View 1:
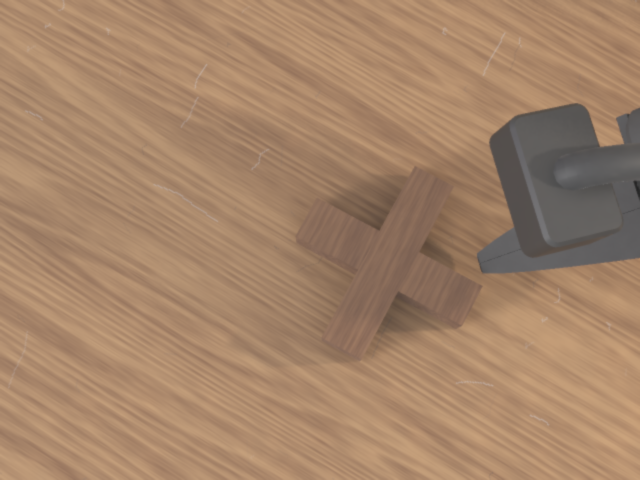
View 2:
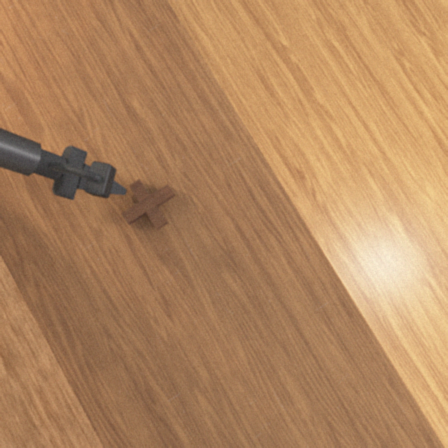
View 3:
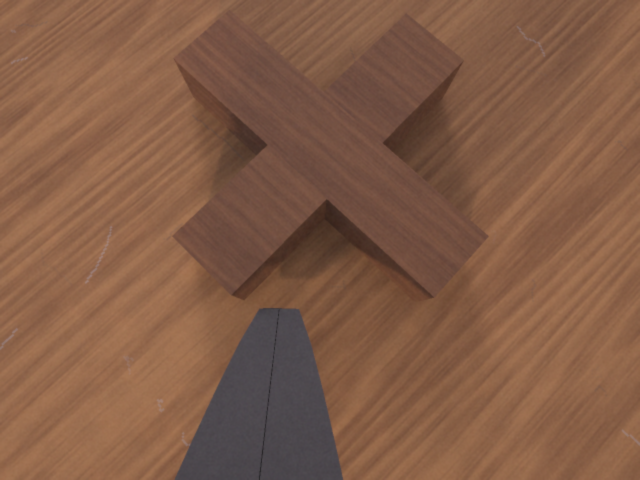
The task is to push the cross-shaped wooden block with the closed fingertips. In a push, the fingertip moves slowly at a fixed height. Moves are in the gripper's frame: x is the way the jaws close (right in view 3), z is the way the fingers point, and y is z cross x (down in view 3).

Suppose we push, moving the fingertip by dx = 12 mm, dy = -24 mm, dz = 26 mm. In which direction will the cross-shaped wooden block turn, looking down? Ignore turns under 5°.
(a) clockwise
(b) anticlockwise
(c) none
c

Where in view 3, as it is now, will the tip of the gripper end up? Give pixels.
(323, 198)
